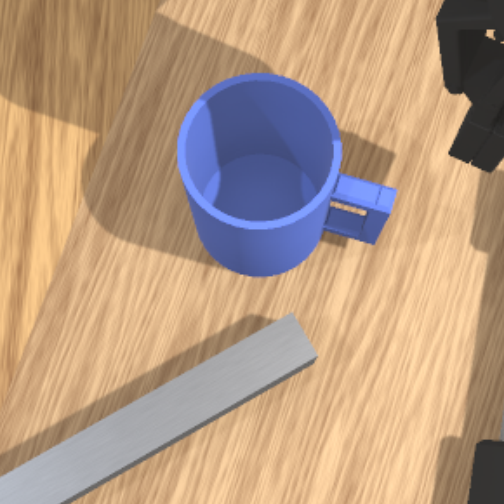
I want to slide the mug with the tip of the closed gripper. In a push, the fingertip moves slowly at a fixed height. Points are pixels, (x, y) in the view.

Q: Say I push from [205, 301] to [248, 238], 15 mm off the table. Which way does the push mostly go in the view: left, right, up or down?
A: up

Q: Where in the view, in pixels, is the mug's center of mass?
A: [271, 192]

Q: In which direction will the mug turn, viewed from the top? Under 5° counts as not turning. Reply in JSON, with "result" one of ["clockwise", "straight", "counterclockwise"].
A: {"result": "straight"}
